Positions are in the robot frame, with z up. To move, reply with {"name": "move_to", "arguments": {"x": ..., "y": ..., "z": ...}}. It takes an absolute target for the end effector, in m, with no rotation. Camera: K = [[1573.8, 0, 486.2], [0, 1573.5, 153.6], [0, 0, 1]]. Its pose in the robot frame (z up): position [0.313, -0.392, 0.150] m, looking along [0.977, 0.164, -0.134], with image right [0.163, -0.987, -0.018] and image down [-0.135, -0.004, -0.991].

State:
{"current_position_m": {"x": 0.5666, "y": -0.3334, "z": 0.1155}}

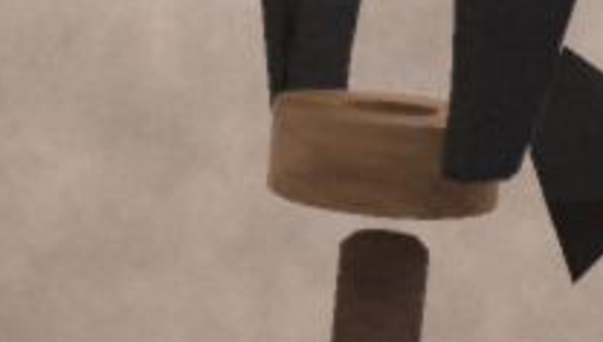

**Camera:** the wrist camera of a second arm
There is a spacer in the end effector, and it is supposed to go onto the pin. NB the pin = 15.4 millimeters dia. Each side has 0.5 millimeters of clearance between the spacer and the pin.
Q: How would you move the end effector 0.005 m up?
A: {"name": "move_to", "arguments": {"x": 0.5666, "y": -0.3334, "z": 0.1205}}
